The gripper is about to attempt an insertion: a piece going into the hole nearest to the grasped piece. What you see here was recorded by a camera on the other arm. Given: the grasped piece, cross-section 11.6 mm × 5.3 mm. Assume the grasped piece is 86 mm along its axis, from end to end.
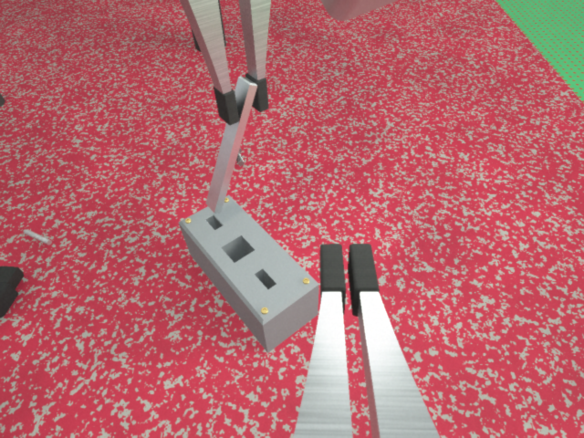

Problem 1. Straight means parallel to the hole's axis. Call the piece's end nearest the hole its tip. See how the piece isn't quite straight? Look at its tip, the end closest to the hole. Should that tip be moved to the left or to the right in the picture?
Right
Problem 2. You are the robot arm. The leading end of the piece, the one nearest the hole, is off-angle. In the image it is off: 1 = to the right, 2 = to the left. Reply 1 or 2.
2
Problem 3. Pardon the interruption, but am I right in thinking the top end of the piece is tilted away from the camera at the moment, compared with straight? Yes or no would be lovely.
Yes
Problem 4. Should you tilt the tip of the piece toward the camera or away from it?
away
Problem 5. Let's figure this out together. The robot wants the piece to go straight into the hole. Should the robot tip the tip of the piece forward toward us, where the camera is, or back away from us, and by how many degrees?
Back away from us, 11 degrees.
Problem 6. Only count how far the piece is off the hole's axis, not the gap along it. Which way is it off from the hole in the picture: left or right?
Right
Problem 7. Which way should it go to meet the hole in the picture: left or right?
Left
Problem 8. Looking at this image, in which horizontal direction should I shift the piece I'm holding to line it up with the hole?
To the left.
